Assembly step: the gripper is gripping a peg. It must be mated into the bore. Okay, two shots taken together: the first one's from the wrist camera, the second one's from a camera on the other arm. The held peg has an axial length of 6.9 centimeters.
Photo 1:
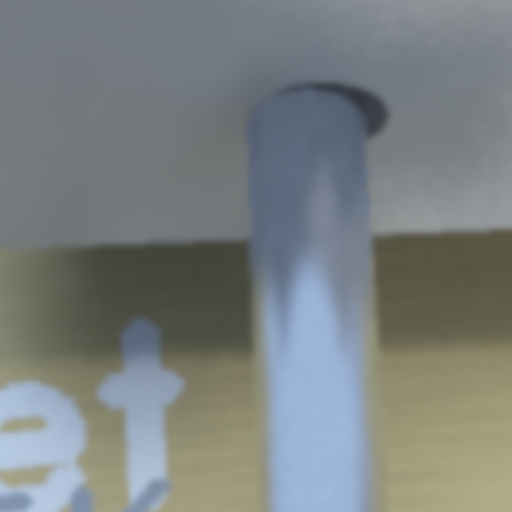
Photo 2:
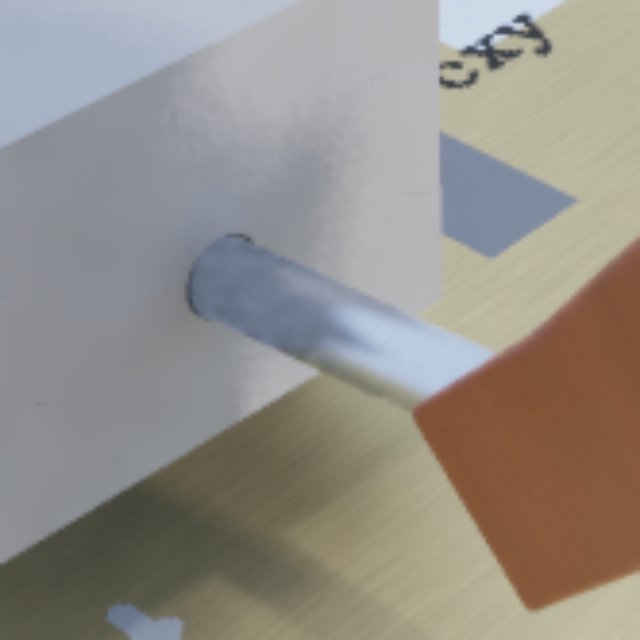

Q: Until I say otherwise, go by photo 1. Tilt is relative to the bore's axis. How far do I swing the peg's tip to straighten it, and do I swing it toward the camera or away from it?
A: 7°, toward the camera
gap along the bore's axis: 2 mm
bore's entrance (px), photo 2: (223, 276)
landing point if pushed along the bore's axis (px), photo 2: (212, 270)
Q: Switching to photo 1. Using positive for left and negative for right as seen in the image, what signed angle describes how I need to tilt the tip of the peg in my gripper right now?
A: -2°
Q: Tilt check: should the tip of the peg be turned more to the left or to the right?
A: right
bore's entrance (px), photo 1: (324, 116)
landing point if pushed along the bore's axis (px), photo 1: (305, 106)
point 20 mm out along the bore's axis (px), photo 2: (346, 356)
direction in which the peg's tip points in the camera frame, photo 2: [-0.73, -0.39, 0.56]
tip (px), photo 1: (305, 126)
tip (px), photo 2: (222, 277)
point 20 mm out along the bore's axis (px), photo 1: (328, 342)
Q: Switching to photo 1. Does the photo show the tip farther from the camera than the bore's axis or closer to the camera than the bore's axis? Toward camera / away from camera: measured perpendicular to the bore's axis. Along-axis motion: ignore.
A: closer
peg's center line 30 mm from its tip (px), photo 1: (321, 459)
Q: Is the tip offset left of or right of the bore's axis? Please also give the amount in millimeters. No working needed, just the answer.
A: left, 2 mm
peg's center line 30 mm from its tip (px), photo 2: (419, 368)
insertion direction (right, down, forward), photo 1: [-0.04, -0.94, 0.35]
